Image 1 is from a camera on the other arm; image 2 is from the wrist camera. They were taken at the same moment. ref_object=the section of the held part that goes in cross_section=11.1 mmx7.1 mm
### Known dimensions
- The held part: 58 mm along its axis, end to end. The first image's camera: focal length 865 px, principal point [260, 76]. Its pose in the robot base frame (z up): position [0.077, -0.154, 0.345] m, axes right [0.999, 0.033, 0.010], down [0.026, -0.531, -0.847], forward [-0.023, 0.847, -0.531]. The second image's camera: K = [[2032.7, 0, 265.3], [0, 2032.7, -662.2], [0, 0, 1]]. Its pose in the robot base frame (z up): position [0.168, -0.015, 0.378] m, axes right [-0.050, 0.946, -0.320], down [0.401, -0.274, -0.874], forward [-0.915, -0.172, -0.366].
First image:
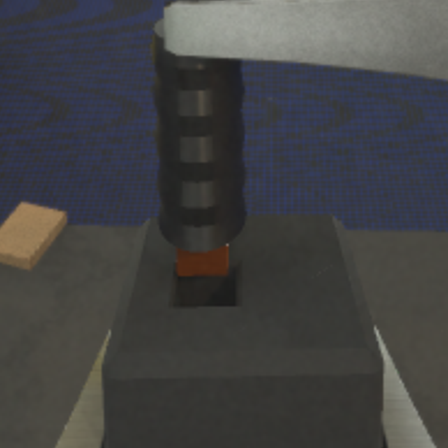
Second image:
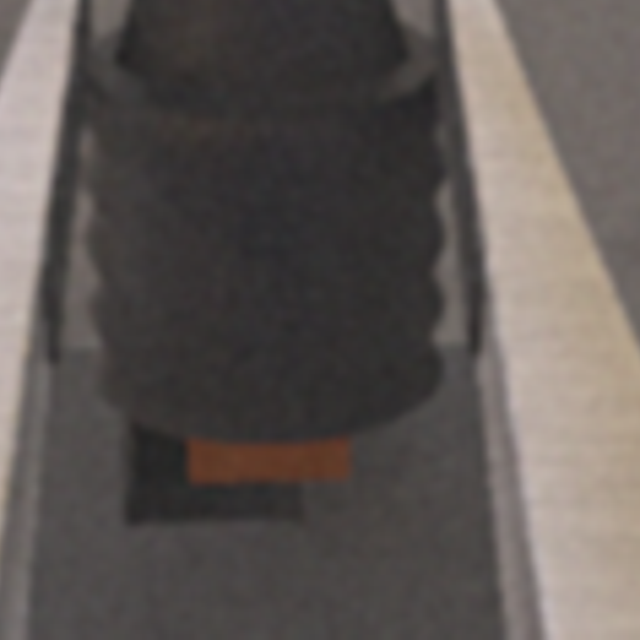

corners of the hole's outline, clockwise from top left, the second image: [130, 411], [302, 410], [305, 516], [123, 518]

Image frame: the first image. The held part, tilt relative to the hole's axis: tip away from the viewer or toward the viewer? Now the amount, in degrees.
0°

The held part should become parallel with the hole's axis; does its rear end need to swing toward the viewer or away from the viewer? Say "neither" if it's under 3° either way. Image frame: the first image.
neither
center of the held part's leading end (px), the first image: [204, 258]
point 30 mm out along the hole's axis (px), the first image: [201, 76]
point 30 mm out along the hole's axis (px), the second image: [207, 138]
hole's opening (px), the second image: [215, 463]

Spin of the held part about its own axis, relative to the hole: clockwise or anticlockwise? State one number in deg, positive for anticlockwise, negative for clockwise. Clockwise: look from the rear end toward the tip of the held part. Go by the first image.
0

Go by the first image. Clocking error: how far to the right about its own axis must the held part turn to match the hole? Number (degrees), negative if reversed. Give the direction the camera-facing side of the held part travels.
0
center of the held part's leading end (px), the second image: [269, 438]
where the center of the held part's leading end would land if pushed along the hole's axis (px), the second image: [269, 457]

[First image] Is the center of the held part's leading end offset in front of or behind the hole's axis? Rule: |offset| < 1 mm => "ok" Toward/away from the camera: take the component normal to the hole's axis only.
behind
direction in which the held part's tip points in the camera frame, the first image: [0.01, 0.97, 0.25]
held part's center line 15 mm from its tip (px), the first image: [201, 160]
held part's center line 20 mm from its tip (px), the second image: [265, 225]
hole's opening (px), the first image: [206, 282]
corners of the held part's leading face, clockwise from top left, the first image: [183, 243], [227, 242], [226, 274], [178, 275]
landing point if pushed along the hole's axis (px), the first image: [204, 269]
